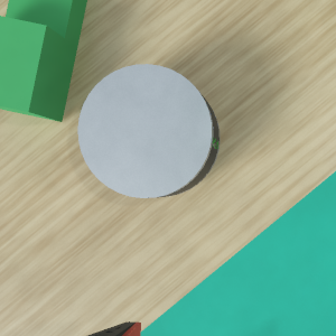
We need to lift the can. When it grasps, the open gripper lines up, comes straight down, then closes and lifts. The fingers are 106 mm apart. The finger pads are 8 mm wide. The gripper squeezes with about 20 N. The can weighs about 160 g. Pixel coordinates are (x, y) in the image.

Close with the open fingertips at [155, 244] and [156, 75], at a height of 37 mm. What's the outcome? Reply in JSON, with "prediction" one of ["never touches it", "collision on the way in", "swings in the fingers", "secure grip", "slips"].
{"prediction": "never touches it"}
